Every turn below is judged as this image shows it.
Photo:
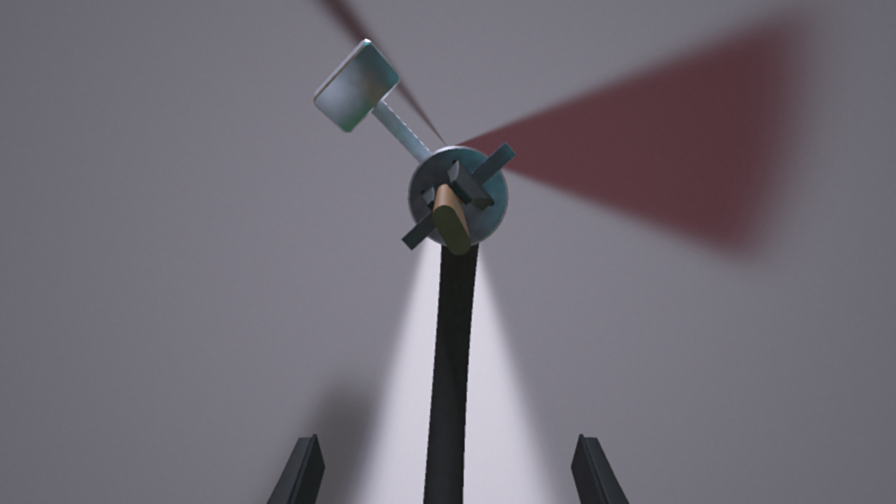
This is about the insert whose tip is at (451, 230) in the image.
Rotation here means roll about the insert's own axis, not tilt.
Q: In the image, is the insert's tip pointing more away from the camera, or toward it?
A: toward
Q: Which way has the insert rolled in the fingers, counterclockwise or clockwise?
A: clockwise
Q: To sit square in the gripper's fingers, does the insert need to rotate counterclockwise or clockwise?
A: counterclockwise
